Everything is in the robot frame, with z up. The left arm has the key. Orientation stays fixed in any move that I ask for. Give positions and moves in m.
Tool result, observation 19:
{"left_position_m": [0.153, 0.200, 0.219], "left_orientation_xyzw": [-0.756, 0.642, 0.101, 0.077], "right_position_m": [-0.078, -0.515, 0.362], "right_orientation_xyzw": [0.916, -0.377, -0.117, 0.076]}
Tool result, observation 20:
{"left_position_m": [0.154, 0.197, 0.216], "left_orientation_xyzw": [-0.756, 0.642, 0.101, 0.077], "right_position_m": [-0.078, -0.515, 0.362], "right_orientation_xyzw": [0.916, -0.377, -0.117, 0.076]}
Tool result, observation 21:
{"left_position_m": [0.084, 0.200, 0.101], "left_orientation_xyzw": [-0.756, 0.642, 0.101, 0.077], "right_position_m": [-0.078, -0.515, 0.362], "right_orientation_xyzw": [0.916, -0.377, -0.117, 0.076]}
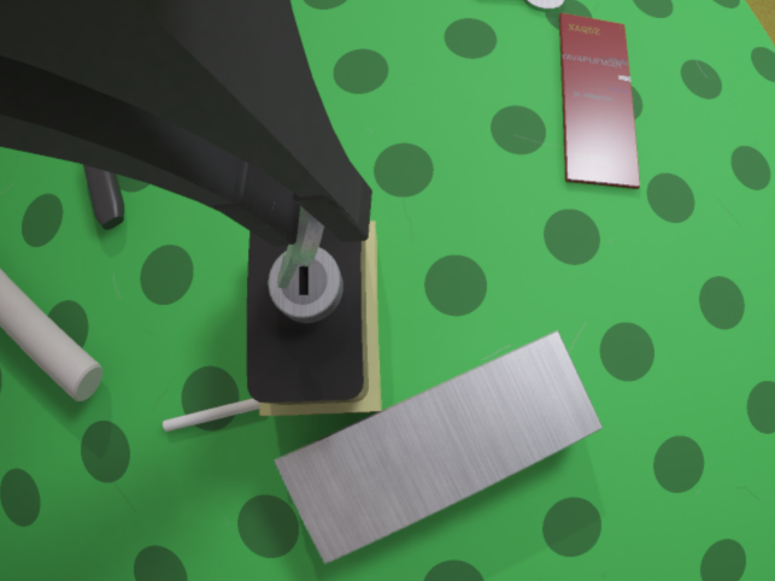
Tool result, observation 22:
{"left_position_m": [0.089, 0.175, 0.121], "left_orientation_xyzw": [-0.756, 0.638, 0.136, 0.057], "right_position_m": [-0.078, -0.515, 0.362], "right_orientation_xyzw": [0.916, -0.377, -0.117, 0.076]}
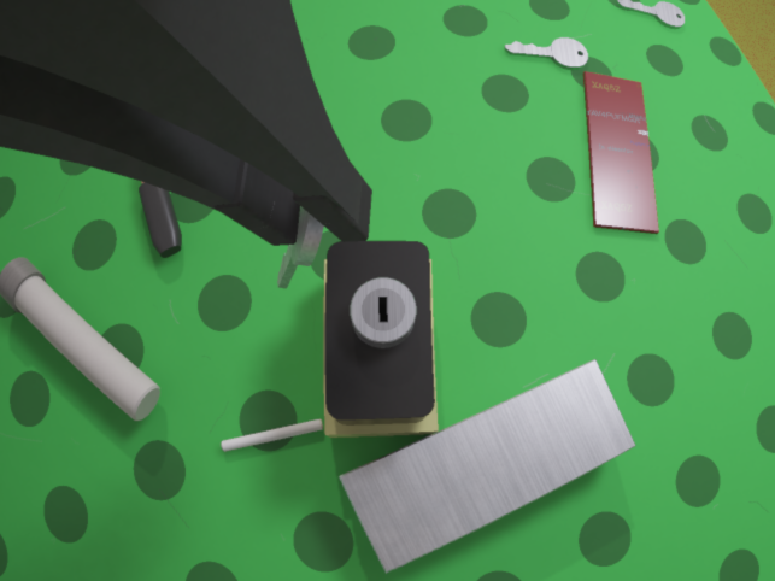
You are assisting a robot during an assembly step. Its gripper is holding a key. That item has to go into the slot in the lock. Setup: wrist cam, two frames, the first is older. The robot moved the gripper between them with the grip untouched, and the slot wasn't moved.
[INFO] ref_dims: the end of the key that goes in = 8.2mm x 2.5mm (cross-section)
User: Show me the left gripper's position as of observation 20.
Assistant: [0.154, 0.197, 0.216]
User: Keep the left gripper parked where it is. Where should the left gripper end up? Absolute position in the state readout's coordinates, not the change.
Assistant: [0.089, 0.175, 0.121]
